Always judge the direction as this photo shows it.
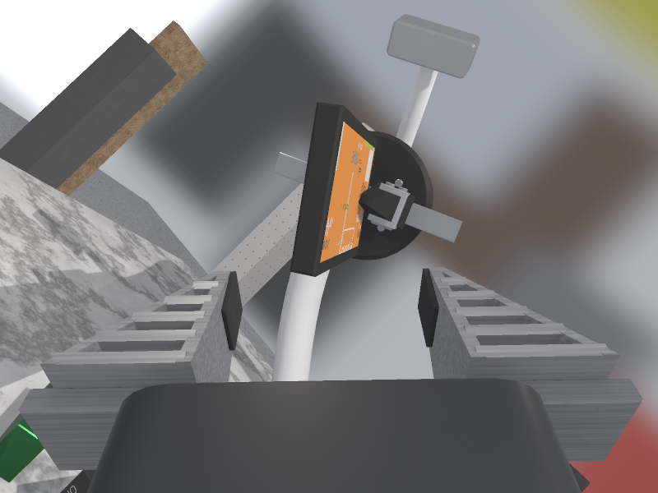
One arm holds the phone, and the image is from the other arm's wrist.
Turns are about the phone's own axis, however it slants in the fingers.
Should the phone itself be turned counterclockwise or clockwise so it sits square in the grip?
Clockwise
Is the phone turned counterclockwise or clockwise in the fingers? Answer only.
Counterclockwise
